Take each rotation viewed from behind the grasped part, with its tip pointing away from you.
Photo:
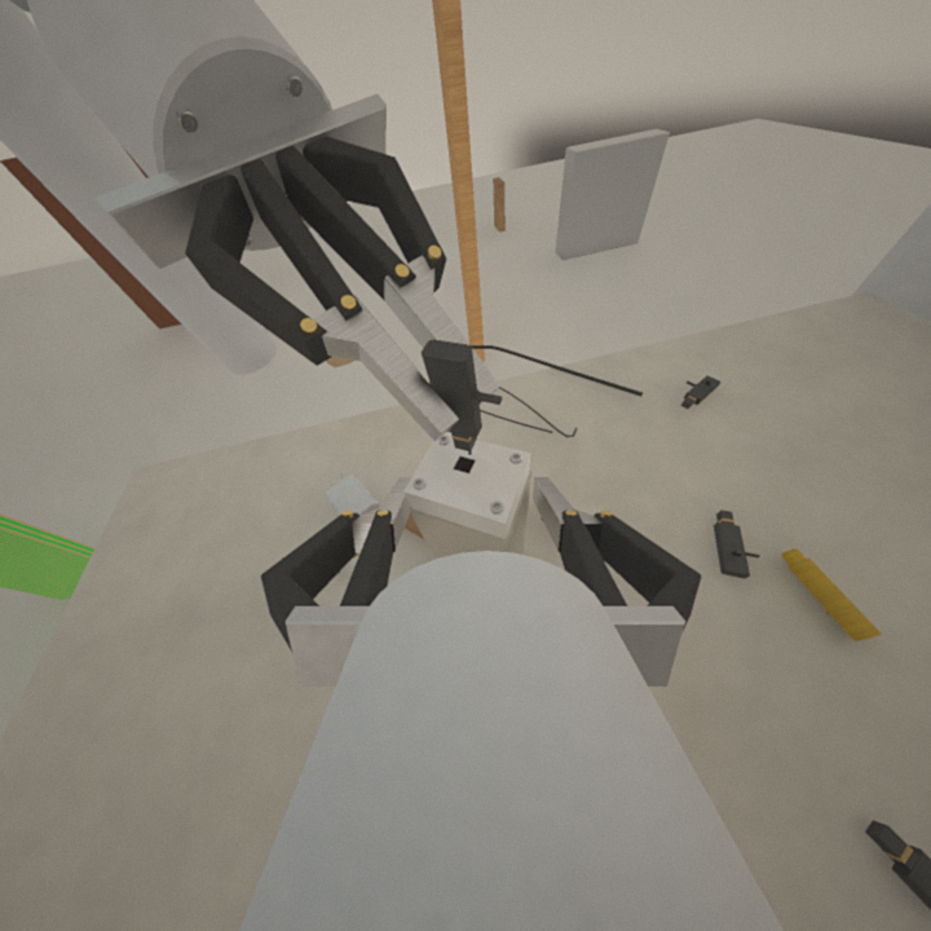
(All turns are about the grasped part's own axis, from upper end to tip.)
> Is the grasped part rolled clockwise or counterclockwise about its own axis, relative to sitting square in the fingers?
Counterclockwise
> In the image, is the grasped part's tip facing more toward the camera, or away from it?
Away
